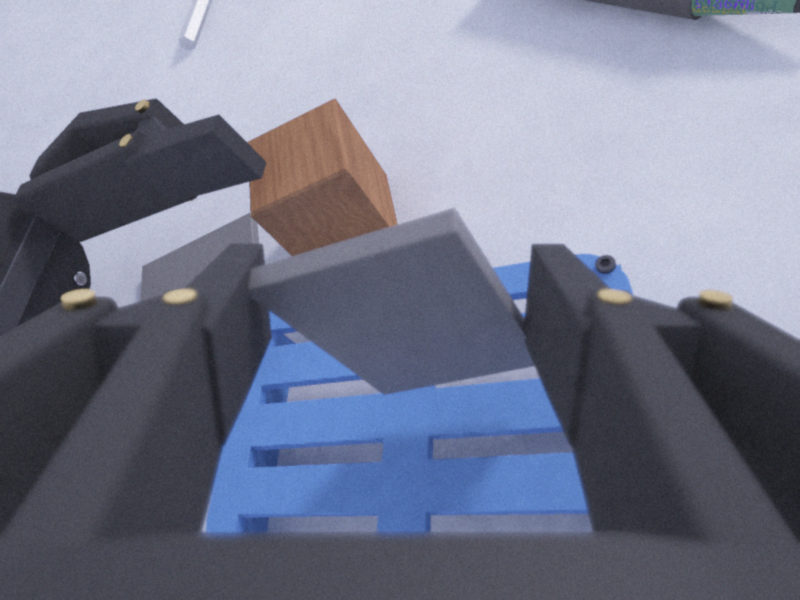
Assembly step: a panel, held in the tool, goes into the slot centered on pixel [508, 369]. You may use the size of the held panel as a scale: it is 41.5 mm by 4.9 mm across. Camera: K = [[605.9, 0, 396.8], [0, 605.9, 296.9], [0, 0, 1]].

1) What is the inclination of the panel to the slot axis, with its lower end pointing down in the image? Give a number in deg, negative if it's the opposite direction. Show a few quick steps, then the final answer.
Lower end at [459, 371]
50 mm back along its center line: [362, 272]
If it were straight, that would be at [371, 270]
The difference has a component of 0.0 px down in the image
At about 4.65 px/mm, that's 0.0 / 4.65 = 0.0 mm
Its upper end leans asin(0.0 / 50) = 0° that way
=> 0

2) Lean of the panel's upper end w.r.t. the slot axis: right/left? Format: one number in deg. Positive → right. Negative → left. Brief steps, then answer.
Lower end at [459, 371]
50 mm back along its center line: [362, 272]
If it were straight, that would be at [371, 270]
The difference has a component of 9.0 px left
At about 5.11 px/mm, that's 9.0 / 5.11 = 1.8 mm
Its upper end leans asin(1.8 / 50) = 2° that way, so its lower end points right
=> -2

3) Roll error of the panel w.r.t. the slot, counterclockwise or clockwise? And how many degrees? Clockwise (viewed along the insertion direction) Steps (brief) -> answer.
Across its lower end, its midline runs from [384, 386] to [543, 355]
Matched to the slot, that would run from [384, 380] to [543, 361]
So it's rolled about 4° counterclockwise
=> 4 degrees counterclockwise

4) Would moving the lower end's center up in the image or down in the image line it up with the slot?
up

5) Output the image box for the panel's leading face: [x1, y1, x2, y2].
[384, 345, 544, 395]

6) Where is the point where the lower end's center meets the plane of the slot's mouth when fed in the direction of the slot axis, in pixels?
[471, 385]
